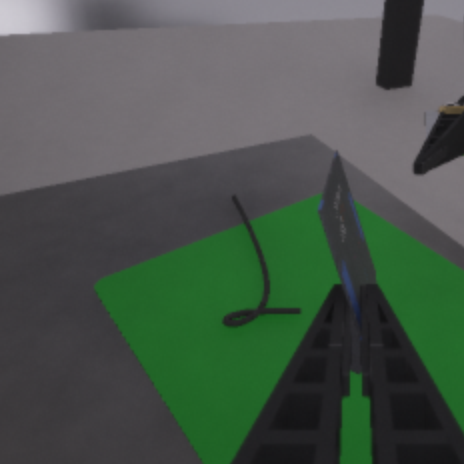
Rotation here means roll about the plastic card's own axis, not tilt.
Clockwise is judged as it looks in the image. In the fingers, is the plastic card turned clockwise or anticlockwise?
Anticlockwise
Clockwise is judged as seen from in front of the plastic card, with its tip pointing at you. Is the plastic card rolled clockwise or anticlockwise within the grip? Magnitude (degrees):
17° clockwise
